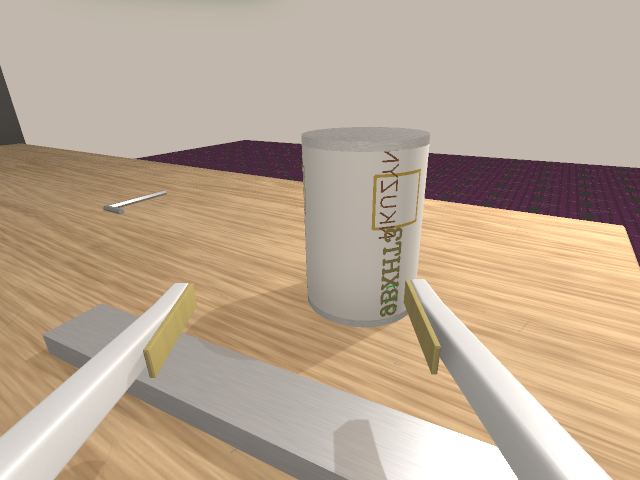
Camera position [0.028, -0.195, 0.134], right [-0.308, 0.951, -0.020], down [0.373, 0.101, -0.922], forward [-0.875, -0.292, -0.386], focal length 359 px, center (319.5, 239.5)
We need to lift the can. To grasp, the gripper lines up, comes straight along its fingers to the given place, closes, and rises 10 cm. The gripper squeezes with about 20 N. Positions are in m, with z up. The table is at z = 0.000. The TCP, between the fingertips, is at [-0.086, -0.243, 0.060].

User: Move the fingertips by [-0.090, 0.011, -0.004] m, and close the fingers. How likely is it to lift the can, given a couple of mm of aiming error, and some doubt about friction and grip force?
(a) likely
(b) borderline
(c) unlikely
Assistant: b
